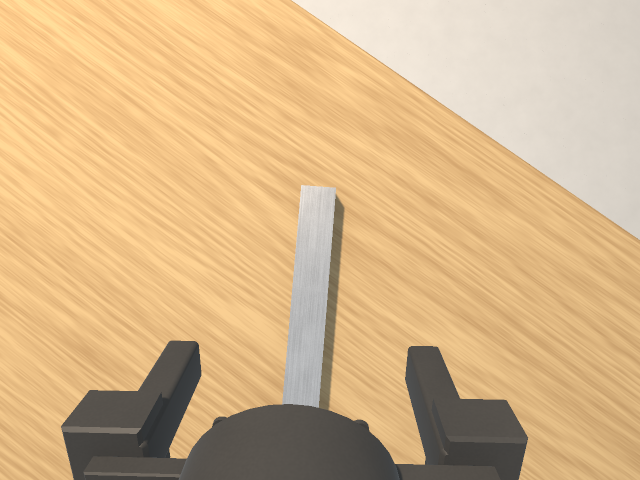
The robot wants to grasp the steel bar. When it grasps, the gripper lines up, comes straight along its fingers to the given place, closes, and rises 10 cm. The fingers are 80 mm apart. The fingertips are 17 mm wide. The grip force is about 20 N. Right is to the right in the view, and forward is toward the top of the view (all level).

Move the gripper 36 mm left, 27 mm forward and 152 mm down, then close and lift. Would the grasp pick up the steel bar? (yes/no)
no
